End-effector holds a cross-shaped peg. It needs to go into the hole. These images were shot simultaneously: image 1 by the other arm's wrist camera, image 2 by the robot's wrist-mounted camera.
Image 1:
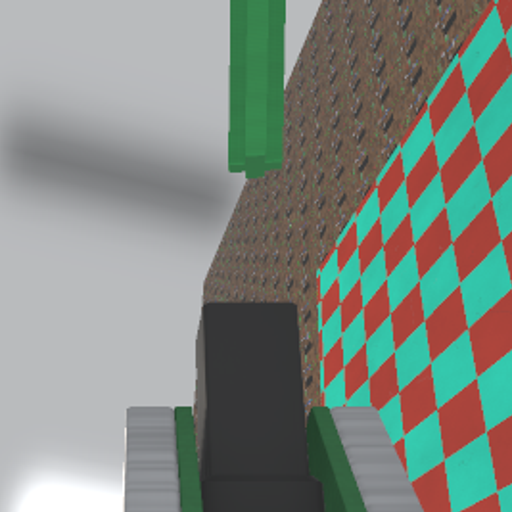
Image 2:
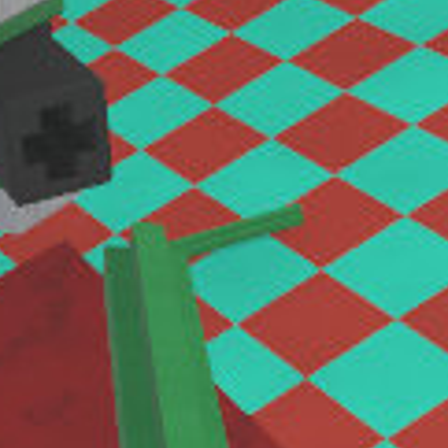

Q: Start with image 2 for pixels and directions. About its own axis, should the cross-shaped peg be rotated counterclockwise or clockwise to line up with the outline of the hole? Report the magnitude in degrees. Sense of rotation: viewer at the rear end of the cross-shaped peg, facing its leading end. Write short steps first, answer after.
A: Across its leading end, its midline runs from (103, 258) to (182, 260)
Matched to the hole, that would run from (103, 264) to (182, 254)
So it's rolled about 10° clockwise
Answer: counterclockwise, 10 deg
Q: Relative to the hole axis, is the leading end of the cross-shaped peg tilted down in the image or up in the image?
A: up
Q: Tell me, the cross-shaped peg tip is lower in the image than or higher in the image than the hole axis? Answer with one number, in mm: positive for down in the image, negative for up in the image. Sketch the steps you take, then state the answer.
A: Leading end at (143, 259), hole at (59, 145)
Gap along the axis ≈ 26.8 mm
Pushed straight in, it lands at (61, 169)
Its miss has a component of 25.0 px down in the image
Scale that way ≈ 8.31 px/mm
Offset = 25.0 / 8.31 = 3.0 mm
Answer: 3.0
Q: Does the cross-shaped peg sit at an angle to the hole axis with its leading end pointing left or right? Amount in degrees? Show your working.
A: Leading end at (143, 259)
30 mm back along its center line: (169, 426)
If it were straight, that would be at (273, 403)
The difference has a component of 95.8 px left
At about 10.97 px/mm, that's 95.8 / 10.97 = 8.7 mm
Its rear end leans asin(8.7 / 30) = 17° that way, so its leading end points right
Answer: right, 17 deg
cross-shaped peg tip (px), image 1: (255, 167)
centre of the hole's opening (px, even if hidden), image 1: (243, 323)
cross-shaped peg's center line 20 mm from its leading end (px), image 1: (257, 35)
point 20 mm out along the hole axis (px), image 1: (237, 204)
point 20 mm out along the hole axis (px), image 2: (118, 207)
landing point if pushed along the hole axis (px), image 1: (264, 322)
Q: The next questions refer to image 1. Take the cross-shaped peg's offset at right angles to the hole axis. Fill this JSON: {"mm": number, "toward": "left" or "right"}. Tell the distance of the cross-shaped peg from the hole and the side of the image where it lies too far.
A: {"mm": 3.0, "toward": "right"}
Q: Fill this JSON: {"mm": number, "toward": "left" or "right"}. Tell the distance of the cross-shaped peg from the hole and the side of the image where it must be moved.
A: {"mm": 3.0, "toward": "left"}
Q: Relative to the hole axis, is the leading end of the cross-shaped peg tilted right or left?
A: left
